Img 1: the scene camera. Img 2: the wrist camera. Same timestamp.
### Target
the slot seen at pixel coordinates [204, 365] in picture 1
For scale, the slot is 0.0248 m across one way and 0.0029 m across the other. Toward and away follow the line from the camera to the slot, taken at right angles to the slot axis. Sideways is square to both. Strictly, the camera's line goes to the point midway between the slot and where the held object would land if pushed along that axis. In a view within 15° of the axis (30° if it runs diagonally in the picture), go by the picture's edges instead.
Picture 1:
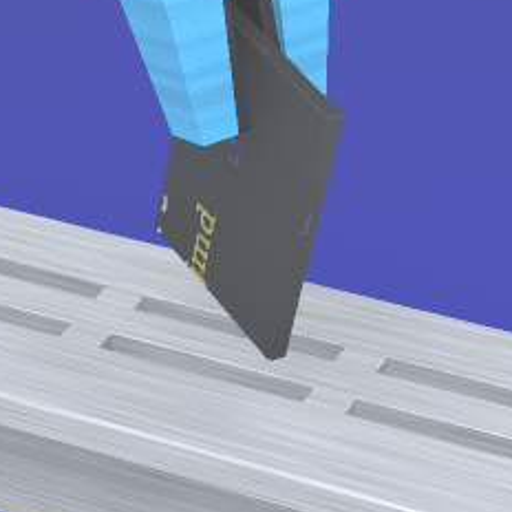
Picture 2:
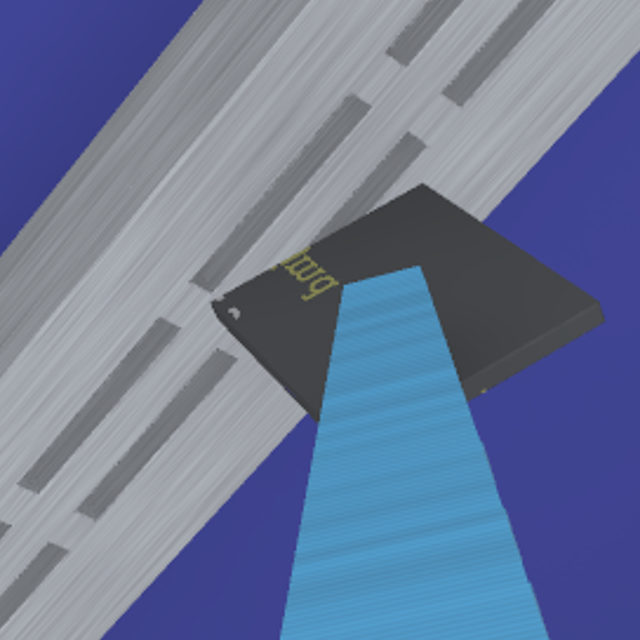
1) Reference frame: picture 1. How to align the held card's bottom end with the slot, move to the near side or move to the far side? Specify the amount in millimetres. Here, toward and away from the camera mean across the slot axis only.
near side, 4 mm

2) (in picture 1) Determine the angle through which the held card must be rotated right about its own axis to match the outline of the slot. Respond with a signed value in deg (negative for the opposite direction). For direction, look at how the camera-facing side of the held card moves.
+31.0

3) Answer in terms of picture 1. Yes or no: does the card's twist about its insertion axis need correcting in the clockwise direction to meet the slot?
No

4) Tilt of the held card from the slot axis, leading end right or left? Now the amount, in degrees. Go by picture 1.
left, 12.3°

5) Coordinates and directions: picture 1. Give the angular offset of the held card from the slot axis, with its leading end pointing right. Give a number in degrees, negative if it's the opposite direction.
-12.3

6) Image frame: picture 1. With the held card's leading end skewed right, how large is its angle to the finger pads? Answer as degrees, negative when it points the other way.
-7.3

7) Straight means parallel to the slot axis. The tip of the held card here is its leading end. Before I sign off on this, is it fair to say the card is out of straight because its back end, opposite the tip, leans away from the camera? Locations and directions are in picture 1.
No

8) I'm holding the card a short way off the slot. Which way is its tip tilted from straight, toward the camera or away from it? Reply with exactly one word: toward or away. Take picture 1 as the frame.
away

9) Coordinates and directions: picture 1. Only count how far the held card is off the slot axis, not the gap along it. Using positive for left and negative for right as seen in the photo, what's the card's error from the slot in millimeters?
-2 mm
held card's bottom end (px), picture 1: [218, 291]
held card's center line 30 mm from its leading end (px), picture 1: [267, 65]
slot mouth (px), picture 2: [336, 232]
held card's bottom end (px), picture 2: [320, 249]
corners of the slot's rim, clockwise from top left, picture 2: [407, 132], [427, 146], [269, 326], [248, 314]
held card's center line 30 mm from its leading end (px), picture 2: [469, 374]
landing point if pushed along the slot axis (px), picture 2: [300, 214]
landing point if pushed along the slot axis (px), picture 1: [221, 341]

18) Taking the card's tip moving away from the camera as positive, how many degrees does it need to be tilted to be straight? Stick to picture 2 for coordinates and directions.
-7.1°
